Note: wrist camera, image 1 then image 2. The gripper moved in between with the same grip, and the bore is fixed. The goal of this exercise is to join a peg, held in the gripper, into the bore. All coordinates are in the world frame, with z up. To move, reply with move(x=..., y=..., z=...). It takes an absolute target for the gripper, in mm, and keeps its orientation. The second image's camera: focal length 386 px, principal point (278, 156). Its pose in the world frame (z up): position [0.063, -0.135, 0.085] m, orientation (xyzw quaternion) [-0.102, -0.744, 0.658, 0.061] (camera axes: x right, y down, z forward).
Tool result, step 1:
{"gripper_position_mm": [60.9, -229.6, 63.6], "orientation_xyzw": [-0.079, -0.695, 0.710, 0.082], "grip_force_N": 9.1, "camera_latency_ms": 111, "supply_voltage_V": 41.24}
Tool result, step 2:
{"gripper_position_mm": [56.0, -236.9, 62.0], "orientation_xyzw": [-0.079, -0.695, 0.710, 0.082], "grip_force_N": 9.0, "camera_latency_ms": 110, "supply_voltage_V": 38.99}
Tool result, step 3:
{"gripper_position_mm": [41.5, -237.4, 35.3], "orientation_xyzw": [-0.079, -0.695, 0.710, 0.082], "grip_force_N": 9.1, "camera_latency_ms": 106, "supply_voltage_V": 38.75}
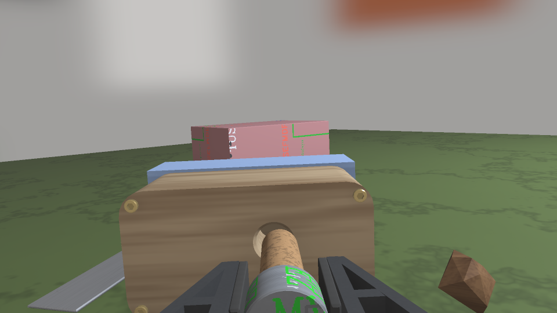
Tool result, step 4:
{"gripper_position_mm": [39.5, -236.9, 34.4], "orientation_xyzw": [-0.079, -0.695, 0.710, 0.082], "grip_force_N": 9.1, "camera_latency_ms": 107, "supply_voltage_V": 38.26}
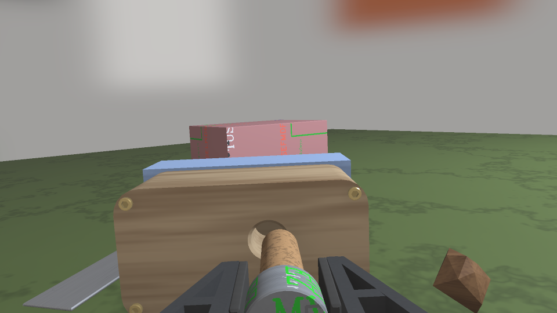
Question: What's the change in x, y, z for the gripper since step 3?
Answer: [-2.0, 0.5, -0.9]
